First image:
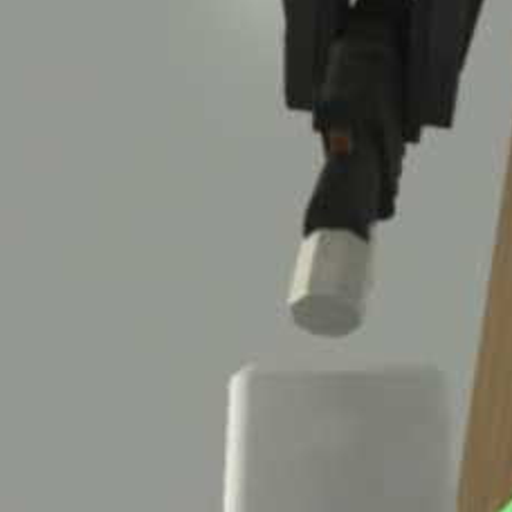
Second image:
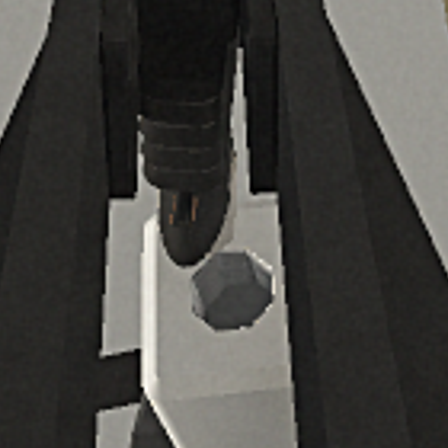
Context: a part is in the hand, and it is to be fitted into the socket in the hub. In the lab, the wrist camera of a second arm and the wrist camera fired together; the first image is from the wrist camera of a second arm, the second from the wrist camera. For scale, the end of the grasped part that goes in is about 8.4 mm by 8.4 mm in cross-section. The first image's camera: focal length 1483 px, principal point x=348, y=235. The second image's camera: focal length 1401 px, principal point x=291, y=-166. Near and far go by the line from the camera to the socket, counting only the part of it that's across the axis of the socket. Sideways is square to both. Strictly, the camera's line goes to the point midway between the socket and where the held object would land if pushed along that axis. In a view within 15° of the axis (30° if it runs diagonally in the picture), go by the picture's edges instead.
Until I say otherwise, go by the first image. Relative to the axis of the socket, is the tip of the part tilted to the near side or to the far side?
near side
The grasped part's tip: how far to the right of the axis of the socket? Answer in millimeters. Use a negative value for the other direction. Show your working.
Tip at x=325, y=315, socket at x=339, y=407
Gap along the axis ≈ 13.0 mm
Pushed straight in, it lands at x=323, y=416
Its miss has a component of 15.9 px left
Scale that way ≈ 9.09 px/mm
Offset = 15.9 / 9.09 = 1.7 mm
=> -1.7
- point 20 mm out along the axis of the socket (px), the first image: x=340, y=255
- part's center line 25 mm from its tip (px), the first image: x=358, y=158
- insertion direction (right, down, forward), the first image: [0.00, 0.83, -0.56]
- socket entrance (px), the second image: x=232, y=289
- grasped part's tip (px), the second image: x=198, y=226
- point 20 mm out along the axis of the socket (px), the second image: x=203, y=213
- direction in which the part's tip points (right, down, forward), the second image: [-0.03, 0.74, 0.68]
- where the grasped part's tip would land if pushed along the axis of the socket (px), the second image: x=217, y=274
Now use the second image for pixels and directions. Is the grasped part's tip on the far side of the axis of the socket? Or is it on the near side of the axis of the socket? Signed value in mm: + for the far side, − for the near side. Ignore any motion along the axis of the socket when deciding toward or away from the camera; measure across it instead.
2.6
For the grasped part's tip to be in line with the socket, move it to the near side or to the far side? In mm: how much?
2.6 mm to the near side
